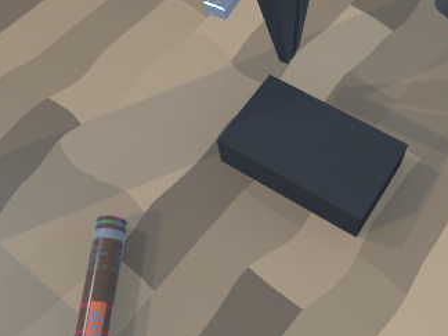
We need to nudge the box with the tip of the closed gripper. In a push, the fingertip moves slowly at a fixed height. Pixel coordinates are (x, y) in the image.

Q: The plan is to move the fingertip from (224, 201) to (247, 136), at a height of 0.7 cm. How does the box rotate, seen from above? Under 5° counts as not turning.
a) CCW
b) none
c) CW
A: c
